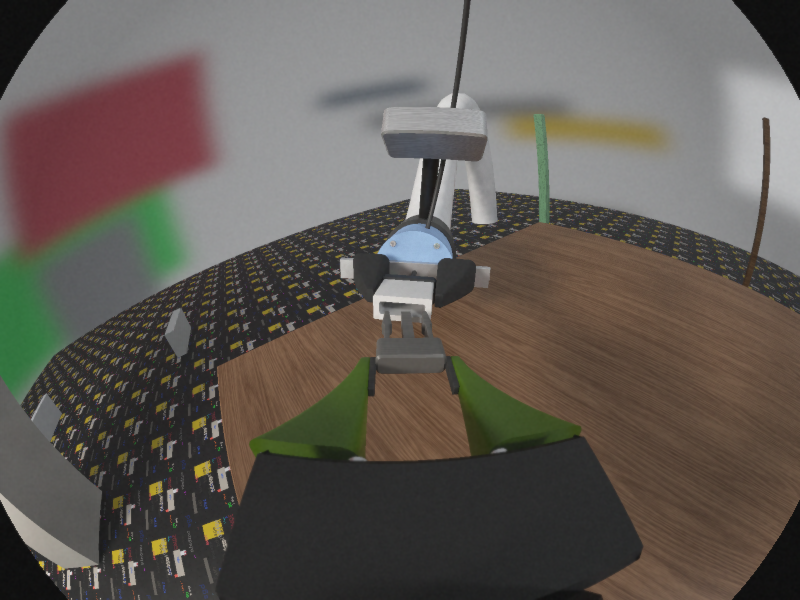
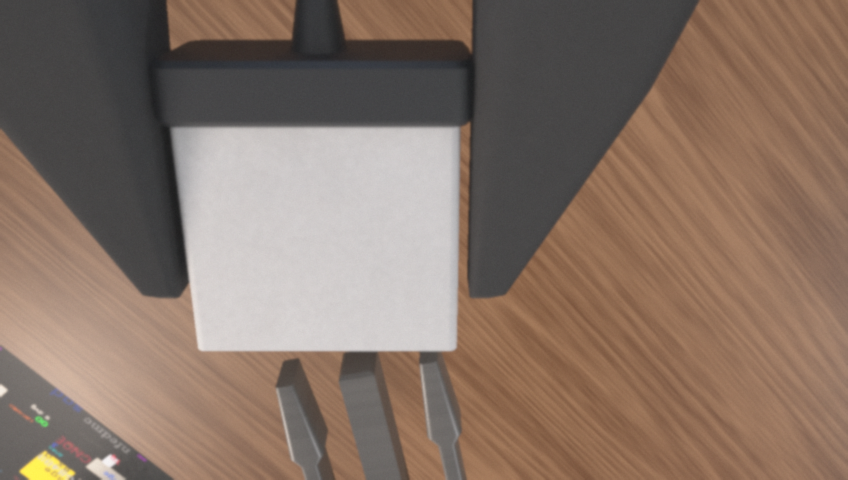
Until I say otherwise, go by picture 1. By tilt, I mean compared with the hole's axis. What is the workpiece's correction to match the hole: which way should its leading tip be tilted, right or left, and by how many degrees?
Right, 11 degrees
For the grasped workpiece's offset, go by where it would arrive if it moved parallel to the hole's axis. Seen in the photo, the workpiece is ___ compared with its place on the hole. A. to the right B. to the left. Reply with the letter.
A
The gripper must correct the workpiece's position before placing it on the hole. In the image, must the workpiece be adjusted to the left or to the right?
To the left
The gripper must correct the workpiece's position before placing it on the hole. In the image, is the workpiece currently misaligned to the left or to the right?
To the right
